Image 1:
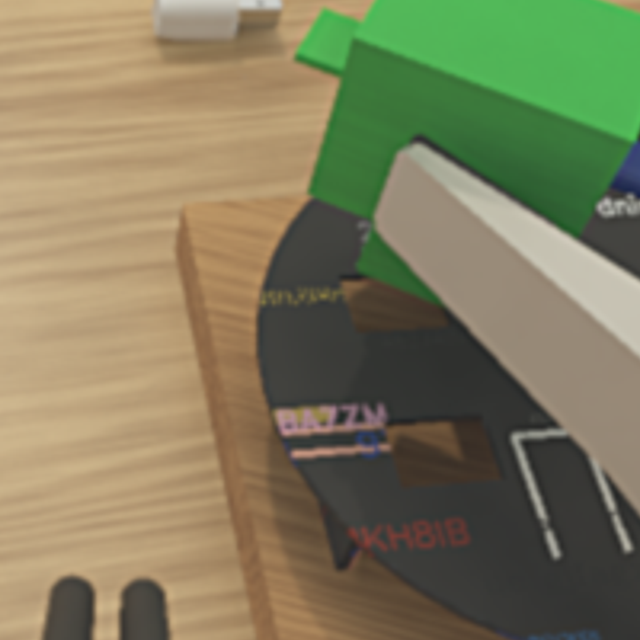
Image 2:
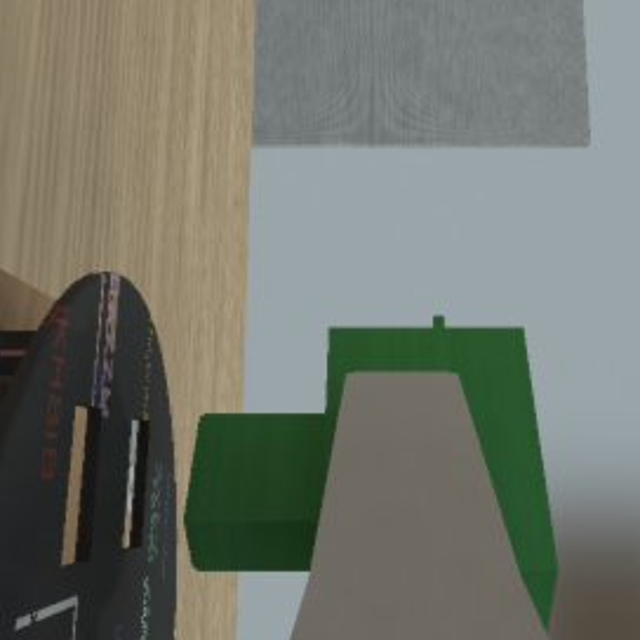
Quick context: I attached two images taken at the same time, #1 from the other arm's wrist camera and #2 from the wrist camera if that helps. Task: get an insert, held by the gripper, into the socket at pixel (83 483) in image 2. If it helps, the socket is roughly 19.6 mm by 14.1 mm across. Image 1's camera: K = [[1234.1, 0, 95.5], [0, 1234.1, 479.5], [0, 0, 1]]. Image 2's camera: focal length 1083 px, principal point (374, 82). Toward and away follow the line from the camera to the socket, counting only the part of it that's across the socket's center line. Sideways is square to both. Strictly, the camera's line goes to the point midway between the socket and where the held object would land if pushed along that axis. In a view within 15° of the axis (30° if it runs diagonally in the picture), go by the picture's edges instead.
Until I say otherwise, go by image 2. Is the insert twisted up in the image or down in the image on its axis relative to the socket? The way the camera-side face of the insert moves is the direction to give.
up
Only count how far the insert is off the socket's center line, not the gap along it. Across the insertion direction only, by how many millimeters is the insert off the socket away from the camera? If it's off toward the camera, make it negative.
+34.7 mm
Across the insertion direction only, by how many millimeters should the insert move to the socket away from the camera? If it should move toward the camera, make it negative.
-34.7 mm
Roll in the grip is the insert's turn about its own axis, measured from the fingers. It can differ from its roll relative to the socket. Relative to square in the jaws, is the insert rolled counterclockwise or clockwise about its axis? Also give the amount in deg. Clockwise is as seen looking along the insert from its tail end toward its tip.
counterclockwise, 18°
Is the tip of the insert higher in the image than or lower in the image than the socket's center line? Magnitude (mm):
lower, 0.9 mm
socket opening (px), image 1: (444, 449)
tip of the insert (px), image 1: (415, 266)
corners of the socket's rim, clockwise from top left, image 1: (382, 421), (484, 413), (507, 479), (401, 487)
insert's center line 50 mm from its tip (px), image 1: (509, 51)
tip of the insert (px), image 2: (195, 490)
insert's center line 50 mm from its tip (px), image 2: (507, 490)
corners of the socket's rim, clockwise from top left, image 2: (76, 401), (102, 408), (89, 562), (61, 570)
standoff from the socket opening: 9.3 mm
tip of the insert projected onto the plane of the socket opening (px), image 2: (137, 490)
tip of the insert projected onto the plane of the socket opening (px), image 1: (401, 298)
